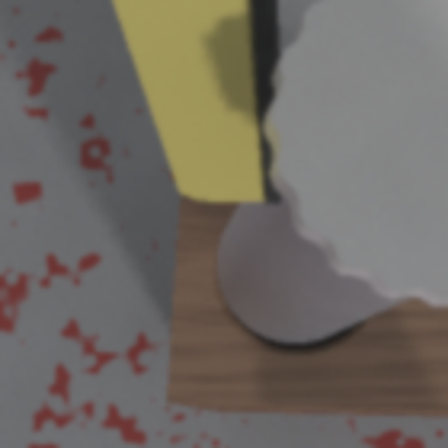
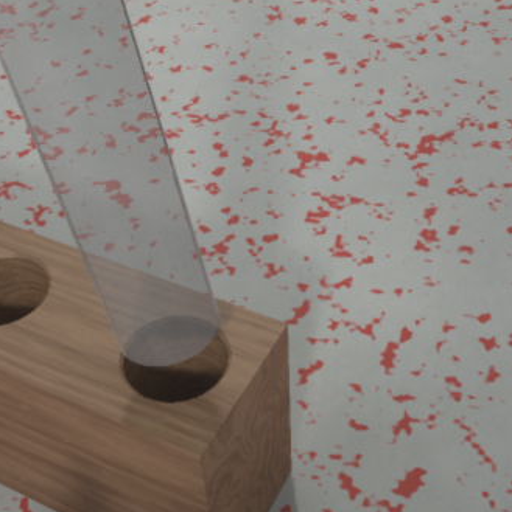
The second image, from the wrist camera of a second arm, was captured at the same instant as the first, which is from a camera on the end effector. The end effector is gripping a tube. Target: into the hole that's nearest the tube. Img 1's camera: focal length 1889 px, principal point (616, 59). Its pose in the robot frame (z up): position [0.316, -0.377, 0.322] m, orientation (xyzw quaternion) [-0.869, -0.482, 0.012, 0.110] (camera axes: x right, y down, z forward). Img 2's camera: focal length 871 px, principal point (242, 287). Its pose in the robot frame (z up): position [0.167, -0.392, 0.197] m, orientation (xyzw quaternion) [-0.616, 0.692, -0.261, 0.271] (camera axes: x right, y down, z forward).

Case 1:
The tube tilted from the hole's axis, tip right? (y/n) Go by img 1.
no
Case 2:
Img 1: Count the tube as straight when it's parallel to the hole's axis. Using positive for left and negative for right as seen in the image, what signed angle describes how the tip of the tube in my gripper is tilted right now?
10°
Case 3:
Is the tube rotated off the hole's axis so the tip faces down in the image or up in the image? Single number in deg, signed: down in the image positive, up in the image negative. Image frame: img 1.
0
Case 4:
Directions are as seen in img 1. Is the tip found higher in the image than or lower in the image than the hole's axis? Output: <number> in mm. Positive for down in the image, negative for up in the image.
0.0
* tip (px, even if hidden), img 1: (296, 264)
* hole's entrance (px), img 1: (300, 269)
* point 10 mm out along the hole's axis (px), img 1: (294, 262)
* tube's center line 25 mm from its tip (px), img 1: (315, 246)
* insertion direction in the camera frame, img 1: [-0.09, 0.20, 0.98]
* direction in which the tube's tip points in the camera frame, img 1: [-0.25, 0.19, 0.95]
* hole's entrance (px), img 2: (175, 357)
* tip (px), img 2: (170, 331)
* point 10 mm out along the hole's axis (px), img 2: (169, 325)
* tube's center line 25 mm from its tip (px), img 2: (135, 235)
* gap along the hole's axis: 8.1 mm
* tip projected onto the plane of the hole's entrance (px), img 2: (174, 357)
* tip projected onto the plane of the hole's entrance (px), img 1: (300, 269)
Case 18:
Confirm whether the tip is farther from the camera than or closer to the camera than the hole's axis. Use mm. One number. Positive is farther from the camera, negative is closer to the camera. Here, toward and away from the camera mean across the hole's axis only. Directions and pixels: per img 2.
0.1
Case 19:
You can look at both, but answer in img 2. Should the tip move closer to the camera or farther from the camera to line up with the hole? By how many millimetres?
0.1 mm closer
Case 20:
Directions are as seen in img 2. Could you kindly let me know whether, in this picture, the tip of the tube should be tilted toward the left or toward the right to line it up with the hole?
The tip should be tilted toward the left.
